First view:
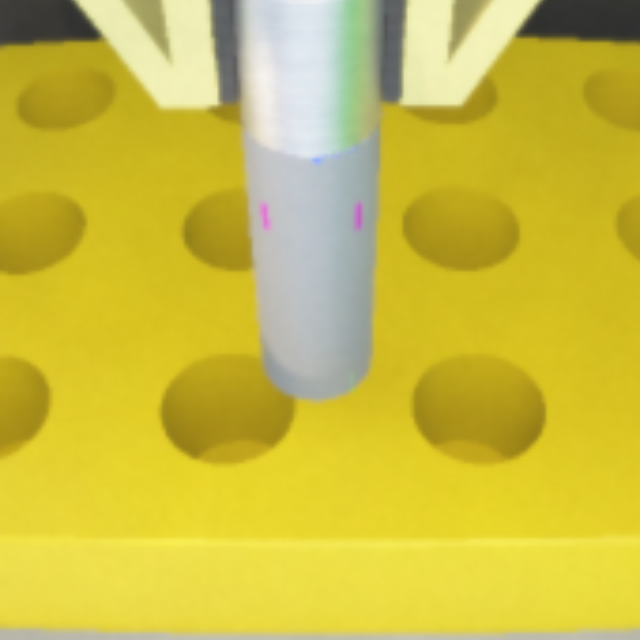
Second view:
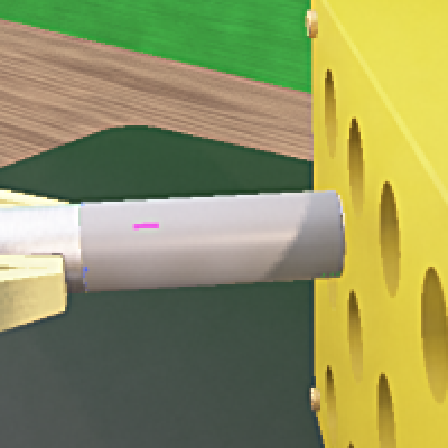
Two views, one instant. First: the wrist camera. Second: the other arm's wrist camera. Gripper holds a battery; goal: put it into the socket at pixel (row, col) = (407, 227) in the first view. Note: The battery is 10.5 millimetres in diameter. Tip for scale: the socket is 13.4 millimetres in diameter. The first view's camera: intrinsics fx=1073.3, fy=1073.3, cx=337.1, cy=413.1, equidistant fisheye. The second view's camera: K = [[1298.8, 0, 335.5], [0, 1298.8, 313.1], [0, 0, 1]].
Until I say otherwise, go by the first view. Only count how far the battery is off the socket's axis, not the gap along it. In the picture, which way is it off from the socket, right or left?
right
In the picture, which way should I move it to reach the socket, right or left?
left
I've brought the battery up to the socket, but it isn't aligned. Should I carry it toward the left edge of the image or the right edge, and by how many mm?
The left edge, 9 mm
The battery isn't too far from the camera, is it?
Yes, it is.
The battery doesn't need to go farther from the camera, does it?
No, it doesn't.
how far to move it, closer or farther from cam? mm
closer, 2 mm
